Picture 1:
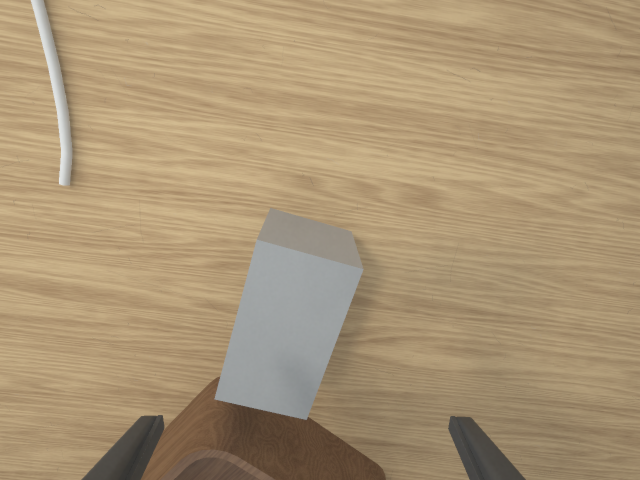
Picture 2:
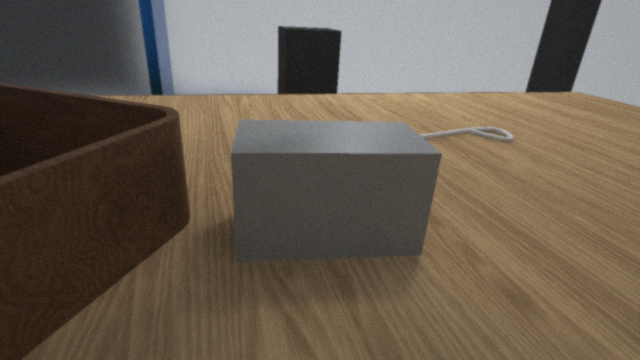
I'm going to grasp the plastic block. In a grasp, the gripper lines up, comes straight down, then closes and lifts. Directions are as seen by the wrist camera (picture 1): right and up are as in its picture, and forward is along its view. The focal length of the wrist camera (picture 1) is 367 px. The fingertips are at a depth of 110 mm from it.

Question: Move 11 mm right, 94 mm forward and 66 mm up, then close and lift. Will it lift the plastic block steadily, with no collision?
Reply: No

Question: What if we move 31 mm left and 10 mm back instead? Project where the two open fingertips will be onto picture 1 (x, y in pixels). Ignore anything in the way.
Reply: (33, 439) and (349, 440)

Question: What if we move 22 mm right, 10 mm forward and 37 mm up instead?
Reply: (244, 290) and (503, 293)
